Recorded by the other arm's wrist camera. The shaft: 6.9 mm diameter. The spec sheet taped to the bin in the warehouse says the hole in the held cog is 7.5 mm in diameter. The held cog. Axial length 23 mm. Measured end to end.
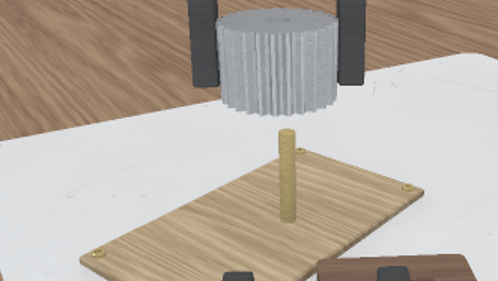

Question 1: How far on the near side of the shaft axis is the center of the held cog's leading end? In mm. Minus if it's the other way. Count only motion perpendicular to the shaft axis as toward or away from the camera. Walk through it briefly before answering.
Bottom at (279, 96), shaft at (287, 132)
Gap along the axis ≈ 29.8 mm
Pushed straight on, it lands at (281, 182)
Its miss has a component of 50.4 px to the near side
Scale that way ≈ 1.16 px/mm
Offset = 50.4 / 1.16 = 43.4 mm
So: +43.4
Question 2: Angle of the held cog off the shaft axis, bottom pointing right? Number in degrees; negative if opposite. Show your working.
Bottom at (279, 96)
20 mm back along its center line: (277, 30)
If it were straight, that would be at (278, 30)
The difference has a component of 0.5 px left
At about 3.41 px/mm, that's 0.5 / 3.41 = 0.1 mm
Its rear end leans asin(0.1 / 20) = 0° that way
So: 0
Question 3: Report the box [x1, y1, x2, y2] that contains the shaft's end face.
[278, 128, 295, 135]
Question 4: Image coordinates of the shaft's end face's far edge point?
(286, 128)
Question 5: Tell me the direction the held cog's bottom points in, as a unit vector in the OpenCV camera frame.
[0.01, 0.86, 0.52]
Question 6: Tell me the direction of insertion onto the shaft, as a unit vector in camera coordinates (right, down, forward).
[0.00, 0.84, 0.54]
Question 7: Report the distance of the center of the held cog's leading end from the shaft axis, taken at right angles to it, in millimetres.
43.6 mm
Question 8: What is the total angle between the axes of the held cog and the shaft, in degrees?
2 degrees
